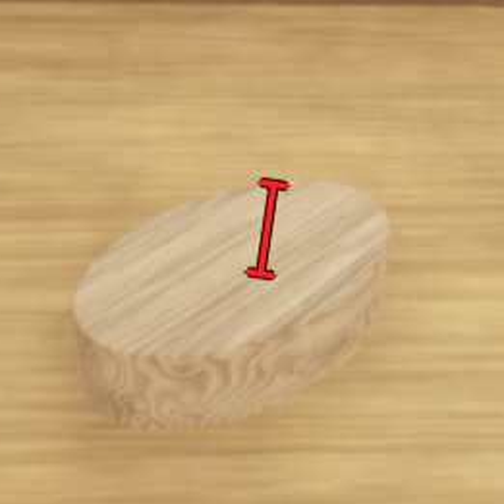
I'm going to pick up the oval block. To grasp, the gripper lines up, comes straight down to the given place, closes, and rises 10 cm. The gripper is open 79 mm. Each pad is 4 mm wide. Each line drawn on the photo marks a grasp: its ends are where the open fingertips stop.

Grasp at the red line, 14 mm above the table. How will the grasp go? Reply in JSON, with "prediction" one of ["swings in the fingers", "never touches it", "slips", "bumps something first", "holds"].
{"prediction": "bumps something first"}
